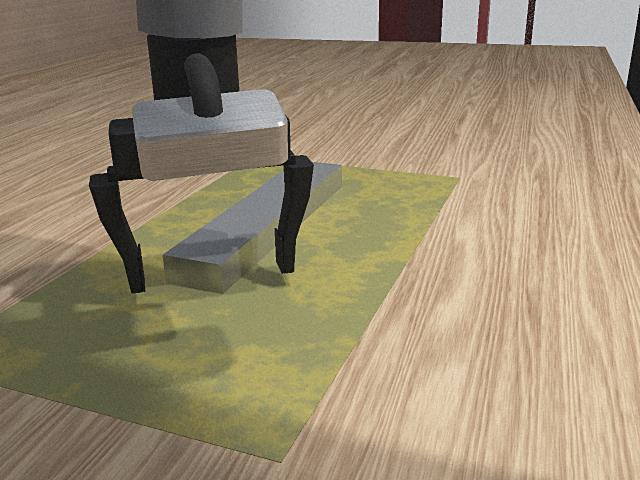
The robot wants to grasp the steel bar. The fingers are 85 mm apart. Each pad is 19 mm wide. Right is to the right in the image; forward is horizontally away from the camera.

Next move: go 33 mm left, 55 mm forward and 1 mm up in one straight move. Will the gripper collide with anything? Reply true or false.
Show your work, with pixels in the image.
Path of the gripper's tip: (213, 276) to (178, 240)
Height above the table: 11 mm to 12 mm
After 28 mm, a finger hits the steel bar at (257, 233).
Answer: true
